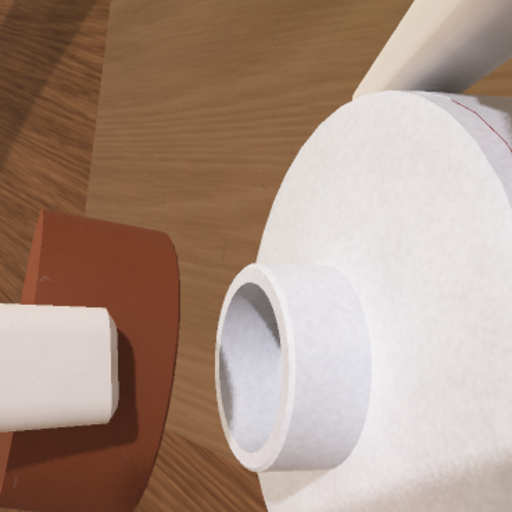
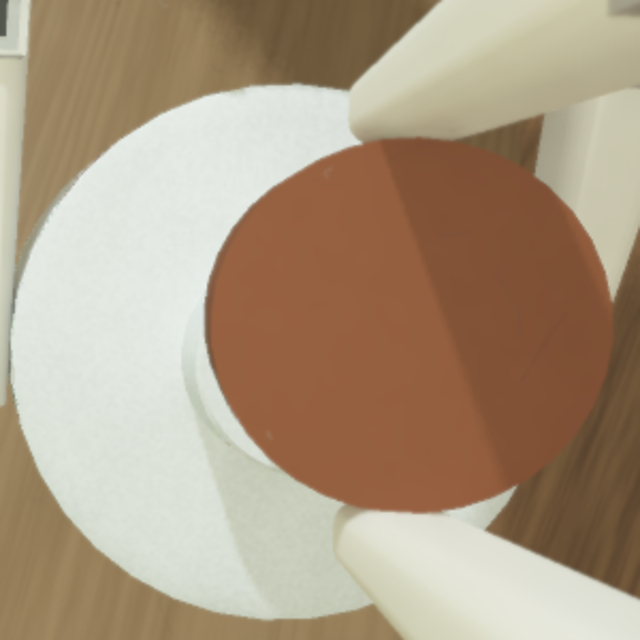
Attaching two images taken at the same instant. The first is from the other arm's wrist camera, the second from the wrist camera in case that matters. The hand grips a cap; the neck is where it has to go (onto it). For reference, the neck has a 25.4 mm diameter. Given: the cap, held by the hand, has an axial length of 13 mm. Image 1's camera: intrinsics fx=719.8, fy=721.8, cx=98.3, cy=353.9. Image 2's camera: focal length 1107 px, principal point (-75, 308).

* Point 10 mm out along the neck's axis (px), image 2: (343, 374)
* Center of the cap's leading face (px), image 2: (373, 318)
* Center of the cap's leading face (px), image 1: (136, 375)
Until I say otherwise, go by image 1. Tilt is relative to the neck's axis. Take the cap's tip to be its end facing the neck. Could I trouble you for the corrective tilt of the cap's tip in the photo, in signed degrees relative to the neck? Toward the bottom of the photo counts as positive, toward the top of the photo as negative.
-9.0°
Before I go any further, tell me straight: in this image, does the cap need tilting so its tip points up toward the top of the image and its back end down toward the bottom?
Yes
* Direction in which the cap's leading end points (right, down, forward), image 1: [0.98, 0.16, 0.16]
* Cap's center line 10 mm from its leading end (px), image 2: (396, 324)
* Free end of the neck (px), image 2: (312, 364)
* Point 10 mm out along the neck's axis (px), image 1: (168, 367)
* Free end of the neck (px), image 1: (247, 367)
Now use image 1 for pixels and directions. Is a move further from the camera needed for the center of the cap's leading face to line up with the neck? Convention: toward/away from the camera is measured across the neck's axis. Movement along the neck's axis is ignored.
Yes
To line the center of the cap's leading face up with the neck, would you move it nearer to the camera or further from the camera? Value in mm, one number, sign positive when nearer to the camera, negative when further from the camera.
-5.9
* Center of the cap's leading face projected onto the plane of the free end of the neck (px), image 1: (266, 375)
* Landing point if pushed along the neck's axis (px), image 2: (323, 311)
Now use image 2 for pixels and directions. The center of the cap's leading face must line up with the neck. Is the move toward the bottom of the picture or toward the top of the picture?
Down
